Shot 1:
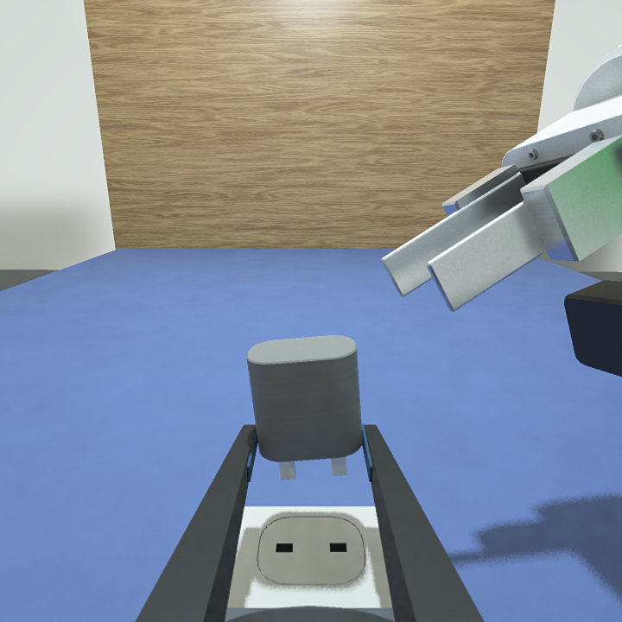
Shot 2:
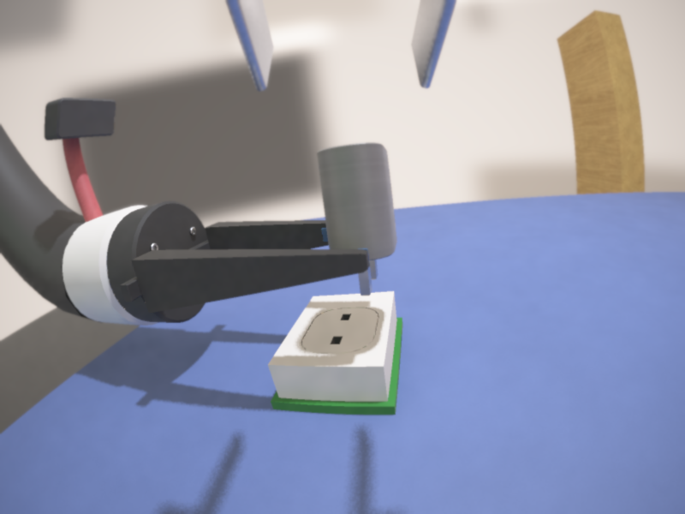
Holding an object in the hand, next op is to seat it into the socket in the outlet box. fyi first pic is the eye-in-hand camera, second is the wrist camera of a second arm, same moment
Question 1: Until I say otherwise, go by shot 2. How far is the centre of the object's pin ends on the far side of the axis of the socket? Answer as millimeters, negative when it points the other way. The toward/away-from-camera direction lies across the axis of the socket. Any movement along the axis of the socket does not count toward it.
-5
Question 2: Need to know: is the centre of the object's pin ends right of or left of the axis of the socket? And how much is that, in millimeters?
right, 16 mm
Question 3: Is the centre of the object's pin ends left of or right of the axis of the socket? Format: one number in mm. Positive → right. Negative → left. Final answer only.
16
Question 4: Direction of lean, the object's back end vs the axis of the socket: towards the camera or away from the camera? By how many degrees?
away, 5°
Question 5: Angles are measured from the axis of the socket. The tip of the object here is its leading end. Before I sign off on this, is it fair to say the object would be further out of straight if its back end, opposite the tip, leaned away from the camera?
Yes
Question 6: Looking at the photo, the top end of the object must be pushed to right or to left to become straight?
left
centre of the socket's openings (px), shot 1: (311, 547)
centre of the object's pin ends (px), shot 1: (314, 475)
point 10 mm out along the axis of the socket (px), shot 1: (311, 527)
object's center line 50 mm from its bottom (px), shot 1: (303, 368)
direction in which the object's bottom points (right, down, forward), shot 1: [0.09, 0.96, 0.28]
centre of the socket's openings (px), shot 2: (341, 327)
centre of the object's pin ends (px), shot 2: (370, 285)
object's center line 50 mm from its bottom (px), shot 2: (357, 170)
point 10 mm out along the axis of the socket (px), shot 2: (338, 309)
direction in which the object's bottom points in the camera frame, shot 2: [0.12, 0.97, 0.21]
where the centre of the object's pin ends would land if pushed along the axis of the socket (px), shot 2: (375, 327)
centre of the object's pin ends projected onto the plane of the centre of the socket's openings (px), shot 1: (313, 516)
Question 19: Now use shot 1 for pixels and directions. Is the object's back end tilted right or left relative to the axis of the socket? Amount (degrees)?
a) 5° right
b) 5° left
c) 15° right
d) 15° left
b
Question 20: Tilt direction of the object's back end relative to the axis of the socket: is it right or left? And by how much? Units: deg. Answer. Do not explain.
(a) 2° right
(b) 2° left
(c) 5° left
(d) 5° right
c
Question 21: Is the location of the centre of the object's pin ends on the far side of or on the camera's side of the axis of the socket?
far side
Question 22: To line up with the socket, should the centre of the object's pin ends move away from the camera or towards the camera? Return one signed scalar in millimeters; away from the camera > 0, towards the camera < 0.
-17
